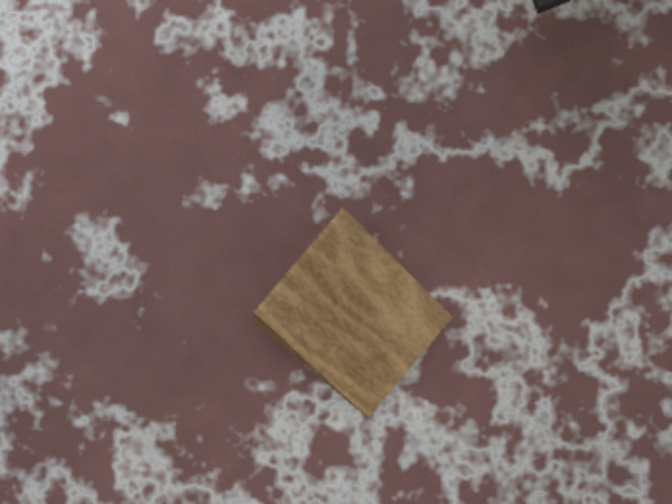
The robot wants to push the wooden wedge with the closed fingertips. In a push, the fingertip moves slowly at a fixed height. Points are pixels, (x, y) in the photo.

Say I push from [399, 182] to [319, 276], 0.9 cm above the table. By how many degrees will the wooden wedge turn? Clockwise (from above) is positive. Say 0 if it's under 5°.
-31
